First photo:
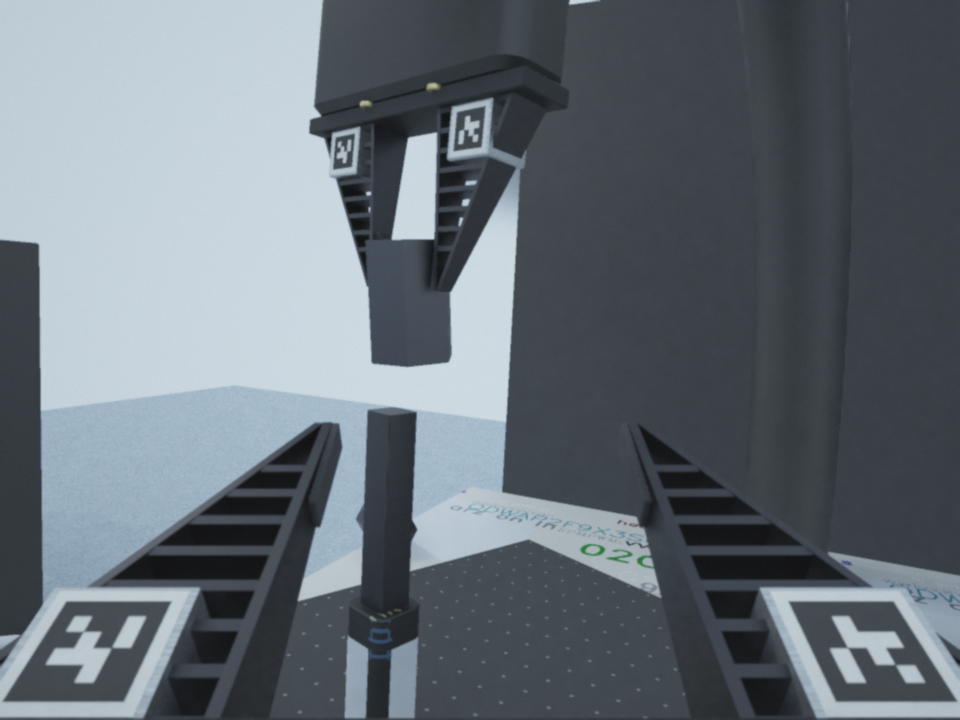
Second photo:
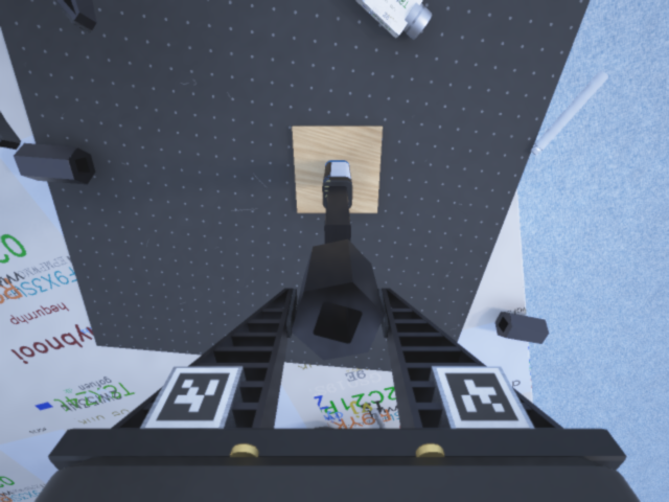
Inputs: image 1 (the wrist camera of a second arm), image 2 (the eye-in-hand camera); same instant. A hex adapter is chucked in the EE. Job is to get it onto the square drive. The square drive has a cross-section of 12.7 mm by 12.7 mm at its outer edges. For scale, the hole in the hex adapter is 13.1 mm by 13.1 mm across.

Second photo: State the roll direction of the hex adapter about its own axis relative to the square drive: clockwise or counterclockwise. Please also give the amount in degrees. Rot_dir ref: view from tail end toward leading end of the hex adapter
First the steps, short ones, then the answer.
Across its leading end, its midline runs from [307, 261] to [365, 278]
Matched to the square drive, that would run from [306, 270] to [367, 270]
So it's rolled about 18° clockwise
=> Clockwise, 18°

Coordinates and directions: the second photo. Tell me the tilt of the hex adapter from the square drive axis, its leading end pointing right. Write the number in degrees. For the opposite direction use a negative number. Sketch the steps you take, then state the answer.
Leading end at [337, 270]
30 mm back along its center line: [337, 304]
If it were straight, that would be at [337, 312]
The difference has a component of 0.2 px right
At about 2.81 px/mm, that's 0.2 / 2.81 = 0.1 mm
Its tail end leans asin(0.1 / 30) = 0° that way
=> 0

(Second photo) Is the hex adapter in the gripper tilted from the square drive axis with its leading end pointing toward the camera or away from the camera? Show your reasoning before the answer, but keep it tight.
If it were straight, the hex adapter would be seen about 30° from end-on
It's seen about 24° from end-on
Its tail end leans 30 - 24 = 6° toward the camera, so its leading end points away from the camera
=> Away

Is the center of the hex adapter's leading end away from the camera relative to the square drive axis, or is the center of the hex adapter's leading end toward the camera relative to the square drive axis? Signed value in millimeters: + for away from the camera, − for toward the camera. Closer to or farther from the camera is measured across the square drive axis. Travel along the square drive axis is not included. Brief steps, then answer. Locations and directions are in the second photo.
The second photo: leading end at [337, 270], square drive at [337, 237]
The first photo: leading end at [412, 359], square drive at [392, 410]
Let g be the gap along the axis, d the offset away from the second photo's camera, and s the offset to the right in the second photo
s ≈ -0.4 mm
In the second photo it looks 14.5 mm out along the axis: 0.4 g + 0.91 d = 14.5
In the first photo it looks 18.1 mm out along the axis: 0.98 g + 0.11 d + 0.13 s = 18.1
Solving: g = 17.6 mm, d = 8.2 mm
=> 8.2
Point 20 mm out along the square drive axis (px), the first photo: [394, 353]
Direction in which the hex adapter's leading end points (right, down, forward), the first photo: [0.02, 0.99, 0.17]
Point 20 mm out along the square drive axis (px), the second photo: [337, 256]
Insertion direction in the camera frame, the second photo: [0.00, -0.46, 0.89]
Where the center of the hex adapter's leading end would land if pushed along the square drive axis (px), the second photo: [337, 252]
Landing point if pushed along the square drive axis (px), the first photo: [410, 408]
